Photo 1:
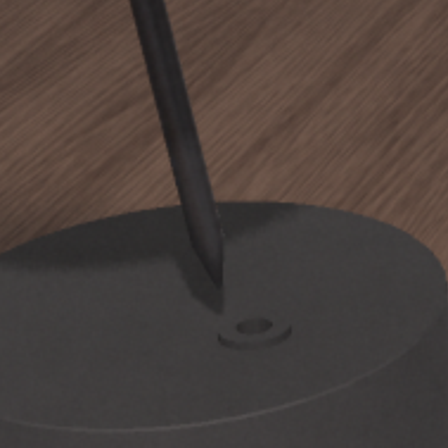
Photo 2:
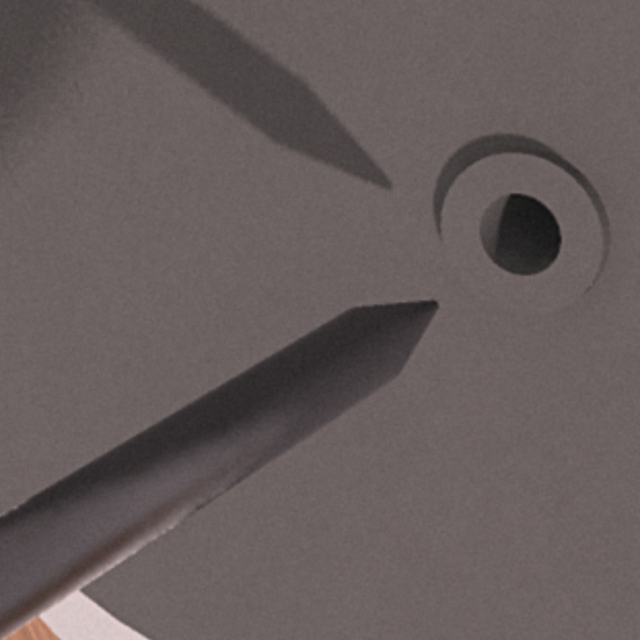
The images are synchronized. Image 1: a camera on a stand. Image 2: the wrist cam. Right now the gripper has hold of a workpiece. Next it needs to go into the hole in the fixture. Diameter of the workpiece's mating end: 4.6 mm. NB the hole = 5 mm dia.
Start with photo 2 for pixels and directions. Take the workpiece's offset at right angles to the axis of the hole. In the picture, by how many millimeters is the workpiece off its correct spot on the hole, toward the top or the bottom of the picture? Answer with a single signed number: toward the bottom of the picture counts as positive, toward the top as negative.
+2.9 mm

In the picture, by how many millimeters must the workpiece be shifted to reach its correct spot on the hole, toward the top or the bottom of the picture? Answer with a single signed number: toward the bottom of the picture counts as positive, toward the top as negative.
-2.9 mm

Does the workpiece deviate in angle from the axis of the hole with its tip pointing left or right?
right

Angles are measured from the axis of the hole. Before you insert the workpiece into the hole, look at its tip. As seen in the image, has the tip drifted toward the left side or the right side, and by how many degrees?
The right side, 9 degrees

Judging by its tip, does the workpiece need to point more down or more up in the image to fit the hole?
down

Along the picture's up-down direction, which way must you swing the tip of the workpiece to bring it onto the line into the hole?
Downward

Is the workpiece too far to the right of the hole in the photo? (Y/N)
N

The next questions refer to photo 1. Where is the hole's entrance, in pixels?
(254, 326)

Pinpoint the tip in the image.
(219, 288)

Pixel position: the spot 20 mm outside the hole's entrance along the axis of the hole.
(238, 191)

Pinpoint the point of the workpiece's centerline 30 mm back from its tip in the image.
(167, 79)

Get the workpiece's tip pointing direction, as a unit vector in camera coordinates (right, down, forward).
[0.18, 0.94, 0.30]

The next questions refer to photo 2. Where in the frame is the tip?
(434, 305)

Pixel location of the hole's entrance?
(520, 234)

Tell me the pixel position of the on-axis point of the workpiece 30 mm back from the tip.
(89, 521)

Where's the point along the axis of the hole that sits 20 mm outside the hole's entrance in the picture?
(384, 352)

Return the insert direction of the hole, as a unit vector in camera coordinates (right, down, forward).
[0.48, -0.24, 0.84]

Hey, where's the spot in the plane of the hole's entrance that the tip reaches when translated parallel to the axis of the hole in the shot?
(472, 272)

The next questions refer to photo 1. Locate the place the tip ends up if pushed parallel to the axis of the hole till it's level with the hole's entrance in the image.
(224, 328)

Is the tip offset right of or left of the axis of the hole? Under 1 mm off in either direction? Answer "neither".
left

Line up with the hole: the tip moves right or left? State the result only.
right

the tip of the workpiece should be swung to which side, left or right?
left
